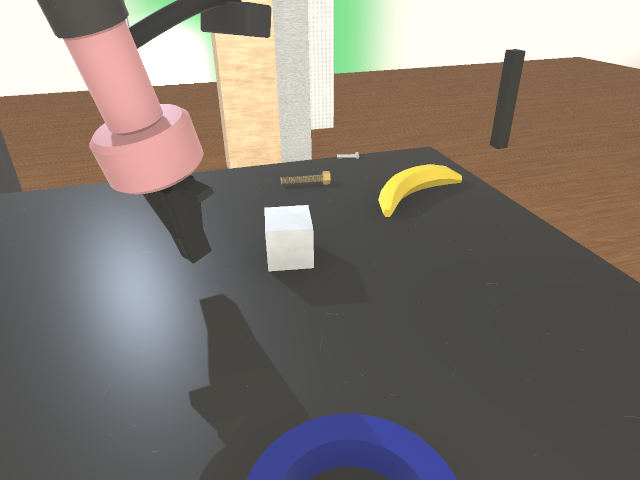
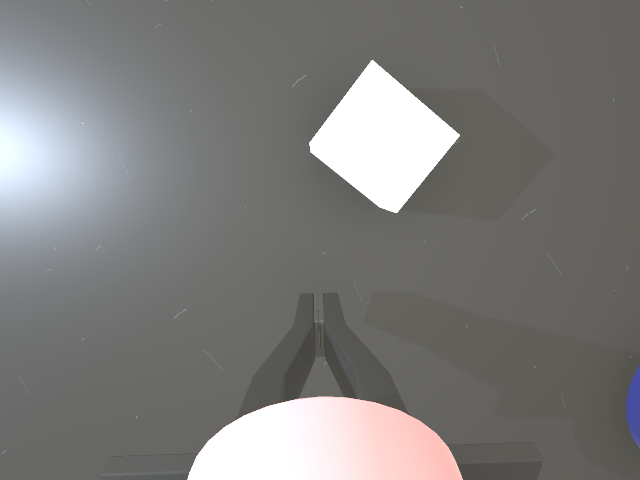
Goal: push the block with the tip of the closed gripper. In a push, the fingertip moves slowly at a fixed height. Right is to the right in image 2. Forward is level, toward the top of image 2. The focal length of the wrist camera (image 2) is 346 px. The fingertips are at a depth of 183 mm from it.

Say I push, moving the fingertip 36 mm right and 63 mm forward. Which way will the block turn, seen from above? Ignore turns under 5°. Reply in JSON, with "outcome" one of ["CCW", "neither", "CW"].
{"outcome": "CCW"}

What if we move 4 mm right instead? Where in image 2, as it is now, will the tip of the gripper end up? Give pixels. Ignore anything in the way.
(326, 310)

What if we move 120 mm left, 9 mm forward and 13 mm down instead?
(103, 287)

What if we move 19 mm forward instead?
(318, 275)

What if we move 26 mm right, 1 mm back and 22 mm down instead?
(362, 297)

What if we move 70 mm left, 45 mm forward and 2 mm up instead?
(177, 225)
